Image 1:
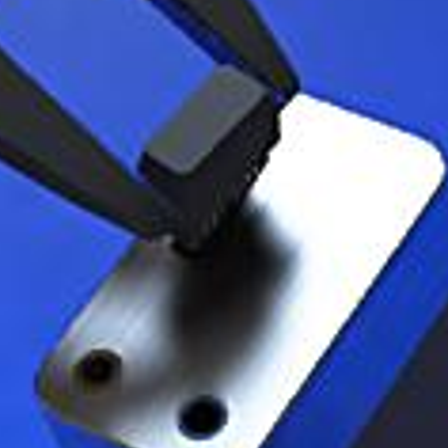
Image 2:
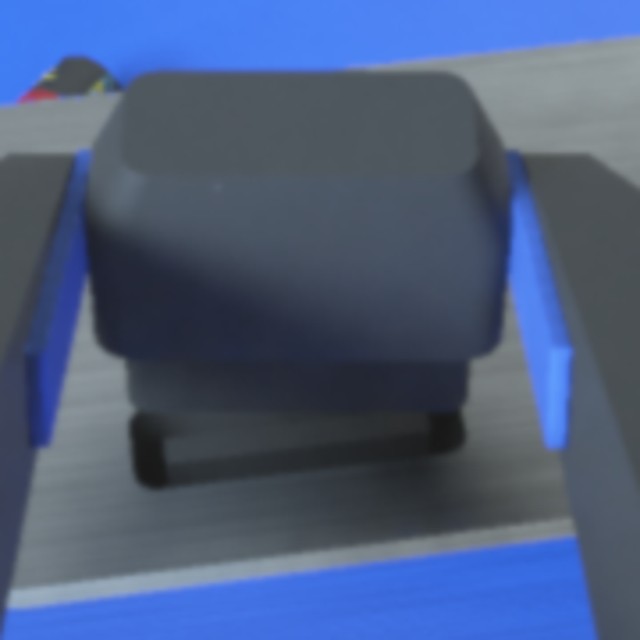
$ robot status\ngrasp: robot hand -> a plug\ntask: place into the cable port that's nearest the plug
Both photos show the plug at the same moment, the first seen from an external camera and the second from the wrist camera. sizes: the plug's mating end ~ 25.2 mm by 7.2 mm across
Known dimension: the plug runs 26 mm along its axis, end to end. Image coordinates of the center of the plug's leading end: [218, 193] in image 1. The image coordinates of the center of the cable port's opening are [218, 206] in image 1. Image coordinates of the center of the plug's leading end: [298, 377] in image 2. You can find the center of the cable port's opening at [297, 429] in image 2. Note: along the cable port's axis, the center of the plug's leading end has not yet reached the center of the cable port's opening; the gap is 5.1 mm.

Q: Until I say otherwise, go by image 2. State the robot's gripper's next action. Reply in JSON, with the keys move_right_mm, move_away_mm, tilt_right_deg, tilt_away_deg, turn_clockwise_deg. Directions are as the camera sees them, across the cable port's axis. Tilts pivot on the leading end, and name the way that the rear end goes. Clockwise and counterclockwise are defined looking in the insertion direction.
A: {"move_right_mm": -0.1, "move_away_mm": -1.4, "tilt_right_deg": 0, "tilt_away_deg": -8, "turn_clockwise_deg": -8}
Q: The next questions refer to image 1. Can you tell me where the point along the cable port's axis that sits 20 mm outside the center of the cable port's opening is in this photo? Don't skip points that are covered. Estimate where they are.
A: [197, 142]
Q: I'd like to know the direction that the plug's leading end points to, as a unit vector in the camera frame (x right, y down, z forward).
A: [0.11, 0.51, 0.85]
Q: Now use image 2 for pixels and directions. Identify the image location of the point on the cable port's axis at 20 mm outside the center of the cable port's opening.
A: [296, 274]
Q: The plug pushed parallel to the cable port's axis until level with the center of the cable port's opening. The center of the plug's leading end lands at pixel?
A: [298, 414]
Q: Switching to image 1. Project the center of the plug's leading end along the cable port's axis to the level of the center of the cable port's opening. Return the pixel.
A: [223, 210]
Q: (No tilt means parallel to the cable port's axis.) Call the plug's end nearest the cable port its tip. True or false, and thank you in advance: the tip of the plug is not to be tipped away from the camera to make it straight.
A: True
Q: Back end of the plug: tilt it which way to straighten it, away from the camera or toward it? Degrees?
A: Away from the camera, 6.8°
